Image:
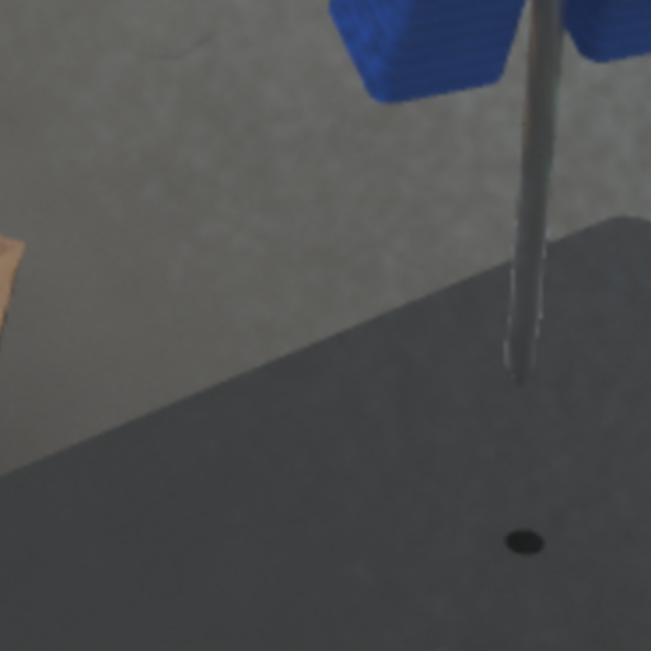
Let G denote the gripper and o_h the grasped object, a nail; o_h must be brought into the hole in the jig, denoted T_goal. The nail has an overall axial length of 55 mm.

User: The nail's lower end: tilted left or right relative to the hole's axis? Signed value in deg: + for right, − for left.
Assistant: 1
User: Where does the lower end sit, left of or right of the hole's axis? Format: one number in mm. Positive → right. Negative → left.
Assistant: -1.9
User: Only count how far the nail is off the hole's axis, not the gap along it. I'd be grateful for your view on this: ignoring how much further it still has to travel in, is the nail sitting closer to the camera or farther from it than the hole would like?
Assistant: farther
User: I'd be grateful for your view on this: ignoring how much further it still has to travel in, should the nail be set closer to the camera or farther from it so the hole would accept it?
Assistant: closer
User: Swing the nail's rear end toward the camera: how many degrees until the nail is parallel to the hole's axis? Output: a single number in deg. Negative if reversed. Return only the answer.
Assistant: -19
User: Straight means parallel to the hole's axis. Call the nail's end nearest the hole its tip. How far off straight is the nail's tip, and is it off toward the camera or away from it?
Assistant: 19°, away from the camera
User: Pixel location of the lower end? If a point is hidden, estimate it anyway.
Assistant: (518, 386)
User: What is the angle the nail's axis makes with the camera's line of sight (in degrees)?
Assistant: 35°
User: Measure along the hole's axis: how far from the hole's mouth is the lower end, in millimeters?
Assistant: 12.7 mm
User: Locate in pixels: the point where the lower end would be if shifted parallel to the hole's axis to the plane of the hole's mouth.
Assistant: (503, 516)
